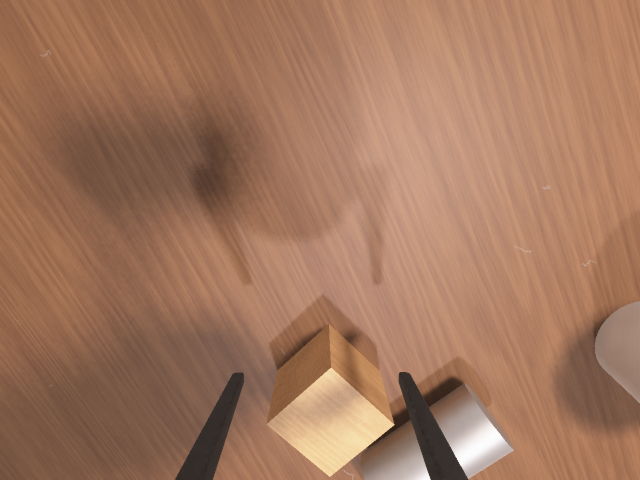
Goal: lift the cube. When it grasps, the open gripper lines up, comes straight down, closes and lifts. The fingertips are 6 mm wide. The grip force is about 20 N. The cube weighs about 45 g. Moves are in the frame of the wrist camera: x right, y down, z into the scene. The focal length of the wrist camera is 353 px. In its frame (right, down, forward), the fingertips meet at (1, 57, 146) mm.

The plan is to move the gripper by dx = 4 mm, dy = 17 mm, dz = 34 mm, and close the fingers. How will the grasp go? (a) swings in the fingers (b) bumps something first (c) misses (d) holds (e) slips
e
